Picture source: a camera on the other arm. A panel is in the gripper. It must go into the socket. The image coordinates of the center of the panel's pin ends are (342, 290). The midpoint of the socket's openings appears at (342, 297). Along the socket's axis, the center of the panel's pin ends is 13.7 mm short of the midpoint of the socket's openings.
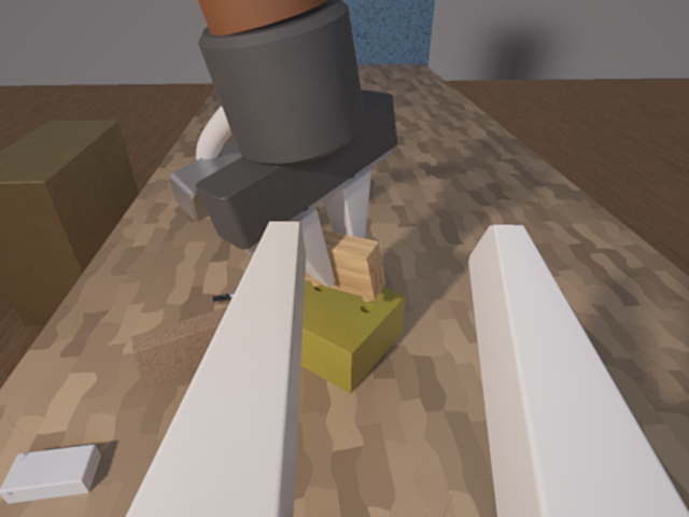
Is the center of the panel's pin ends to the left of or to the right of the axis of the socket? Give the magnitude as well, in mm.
left, 0.4 mm
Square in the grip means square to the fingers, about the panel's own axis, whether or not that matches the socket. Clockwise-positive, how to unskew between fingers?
+14.1°
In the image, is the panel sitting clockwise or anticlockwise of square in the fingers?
anticlockwise
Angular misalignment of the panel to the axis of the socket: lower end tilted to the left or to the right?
right
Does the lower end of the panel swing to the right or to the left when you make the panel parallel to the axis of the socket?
left
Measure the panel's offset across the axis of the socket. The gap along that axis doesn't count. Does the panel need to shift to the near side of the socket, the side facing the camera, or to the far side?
far
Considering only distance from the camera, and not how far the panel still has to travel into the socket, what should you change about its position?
Move it farther from the camera
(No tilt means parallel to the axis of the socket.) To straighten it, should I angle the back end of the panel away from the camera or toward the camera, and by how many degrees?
Away from the camera, 6.5 degrees
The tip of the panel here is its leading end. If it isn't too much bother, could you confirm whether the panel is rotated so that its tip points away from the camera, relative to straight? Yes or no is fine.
Yes
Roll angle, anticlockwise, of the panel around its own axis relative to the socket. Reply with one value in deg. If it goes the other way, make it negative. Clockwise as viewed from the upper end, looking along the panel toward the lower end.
+4.1
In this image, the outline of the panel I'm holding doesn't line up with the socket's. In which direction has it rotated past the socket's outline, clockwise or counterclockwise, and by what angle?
Counterclockwise, 4.1°.
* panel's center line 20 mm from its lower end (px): (336, 267)
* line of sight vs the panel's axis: 46.1°
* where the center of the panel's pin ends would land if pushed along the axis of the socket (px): (342, 306)
